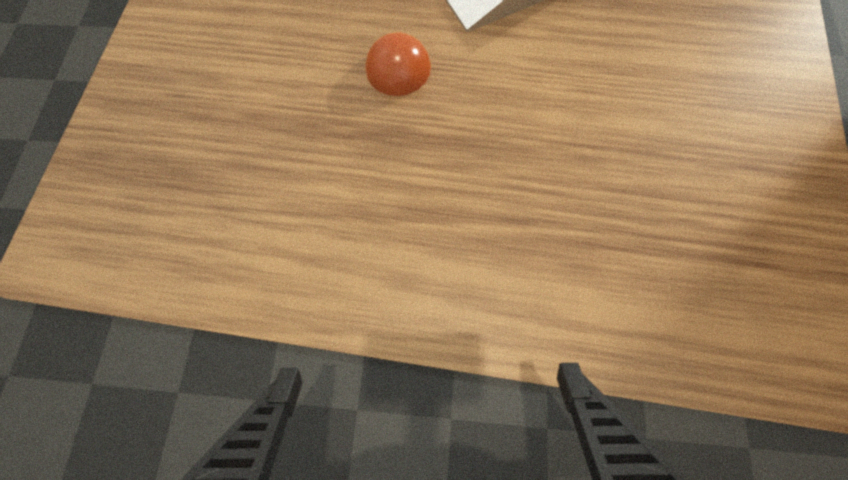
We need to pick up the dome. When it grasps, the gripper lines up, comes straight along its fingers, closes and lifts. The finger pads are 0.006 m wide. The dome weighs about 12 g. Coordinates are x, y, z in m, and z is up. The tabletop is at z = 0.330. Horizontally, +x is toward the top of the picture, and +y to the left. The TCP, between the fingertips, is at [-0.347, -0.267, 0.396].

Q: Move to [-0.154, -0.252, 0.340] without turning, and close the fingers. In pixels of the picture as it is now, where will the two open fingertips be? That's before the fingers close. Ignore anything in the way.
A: [333, 58] and [477, 52]

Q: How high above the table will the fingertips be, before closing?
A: 0.010 m

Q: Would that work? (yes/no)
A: yes
